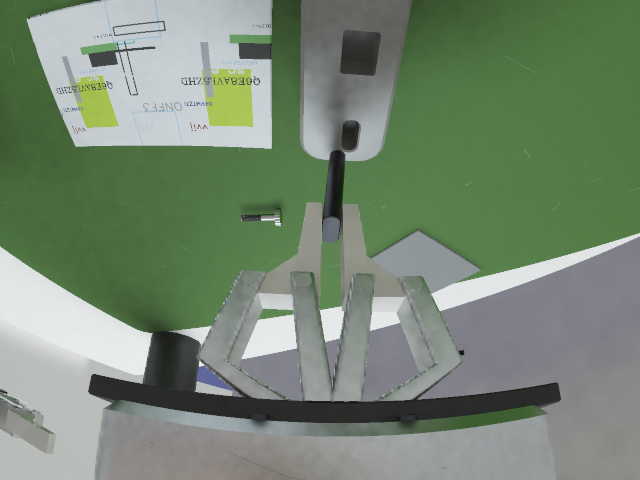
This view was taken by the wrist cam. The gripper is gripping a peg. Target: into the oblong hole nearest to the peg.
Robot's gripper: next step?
Tilt the peg's rear end 4° to the right, pivoting on its tip. Shift the peg 5.6 mm to the right and 7.9 mm toward the viewer. Then slide it straight in.
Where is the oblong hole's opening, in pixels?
(350, 136)
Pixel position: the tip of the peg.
(336, 164)
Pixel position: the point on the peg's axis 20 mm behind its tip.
(333, 201)
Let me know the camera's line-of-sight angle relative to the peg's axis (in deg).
43
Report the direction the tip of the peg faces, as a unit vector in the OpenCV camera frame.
[0.08, -0.80, 0.59]
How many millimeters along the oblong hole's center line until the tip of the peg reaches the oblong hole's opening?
7.3 mm
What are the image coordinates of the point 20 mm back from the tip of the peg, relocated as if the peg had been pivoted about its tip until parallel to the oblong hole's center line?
(337, 202)
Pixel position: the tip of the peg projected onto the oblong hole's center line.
(350, 148)
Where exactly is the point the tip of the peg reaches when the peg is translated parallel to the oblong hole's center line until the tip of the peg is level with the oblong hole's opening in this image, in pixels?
(336, 152)
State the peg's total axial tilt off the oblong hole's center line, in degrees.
4
